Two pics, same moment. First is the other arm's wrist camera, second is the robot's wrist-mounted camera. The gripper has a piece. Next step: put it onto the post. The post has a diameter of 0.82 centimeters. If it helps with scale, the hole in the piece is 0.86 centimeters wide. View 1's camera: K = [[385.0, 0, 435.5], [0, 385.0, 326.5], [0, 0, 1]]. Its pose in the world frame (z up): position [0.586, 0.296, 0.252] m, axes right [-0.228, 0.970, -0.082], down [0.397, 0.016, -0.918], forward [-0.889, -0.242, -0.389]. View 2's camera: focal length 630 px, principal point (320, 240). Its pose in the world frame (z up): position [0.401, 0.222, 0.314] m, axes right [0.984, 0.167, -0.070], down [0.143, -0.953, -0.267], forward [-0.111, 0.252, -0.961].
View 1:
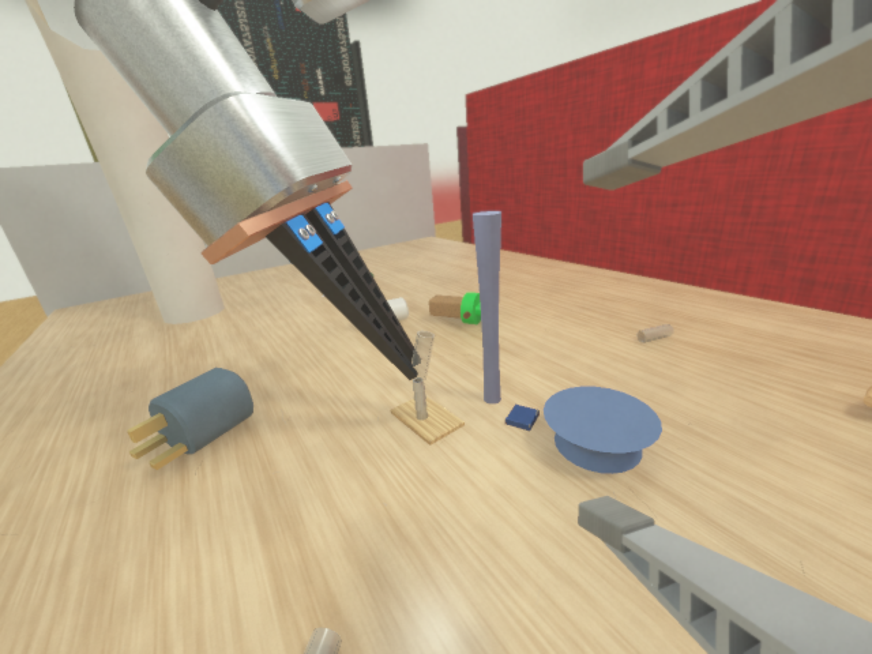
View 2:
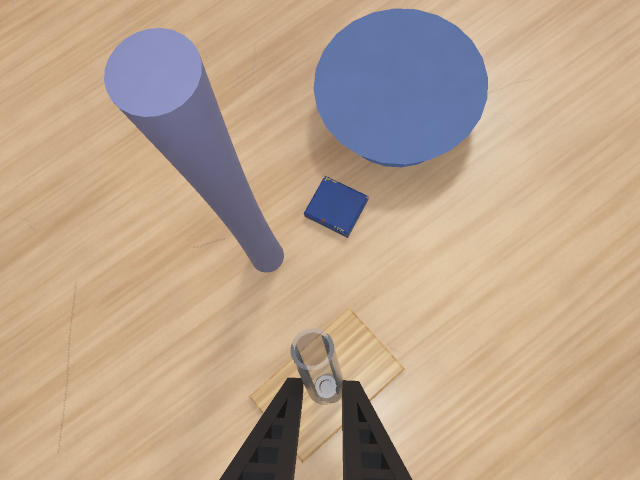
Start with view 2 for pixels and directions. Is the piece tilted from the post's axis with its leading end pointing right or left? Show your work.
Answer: Leading end at (325, 386)
20 mm back along its center line: (316, 362)
If it were straight, that would be at (321, 382)
The difference has a component of 4.2 px left
At about 3.92 px/mm, that's 4.2 / 3.92 = 1.1 mm
Its tail end leans asin(1.1 / 20) = 3° that way, so its leading end points right
Final answer: Right

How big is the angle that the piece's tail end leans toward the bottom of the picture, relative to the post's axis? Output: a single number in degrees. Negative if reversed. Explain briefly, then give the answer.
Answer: Leading end at (325, 386)
20 mm back along its center line: (316, 362)
If it were straight, that would be at (321, 382)
The difference has a component of 21.2 px toward the top of the picture
At about 4.01 px/mm, that's 21.2 / 4.01 = 5.3 mm
Its tail end leans asin(5.3 / 20) = 15° that way, so its leading end points toward the bottom of the picture
Final answer: -15

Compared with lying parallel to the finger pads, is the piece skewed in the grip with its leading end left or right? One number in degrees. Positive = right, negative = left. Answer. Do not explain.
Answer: 8
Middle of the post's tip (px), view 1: (418, 380)
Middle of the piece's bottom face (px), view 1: (417, 377)
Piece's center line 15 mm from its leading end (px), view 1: (421, 355)
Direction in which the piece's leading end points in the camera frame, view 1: [-0.19, 0.92, 0.35]
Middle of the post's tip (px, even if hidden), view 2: (326, 386)
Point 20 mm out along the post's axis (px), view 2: (321, 383)
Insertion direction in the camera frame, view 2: [0.07, 0.27, 0.96]
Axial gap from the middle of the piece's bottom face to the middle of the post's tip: 2.0 mm
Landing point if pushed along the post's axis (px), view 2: (326, 386)
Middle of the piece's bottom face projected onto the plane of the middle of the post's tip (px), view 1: (418, 380)
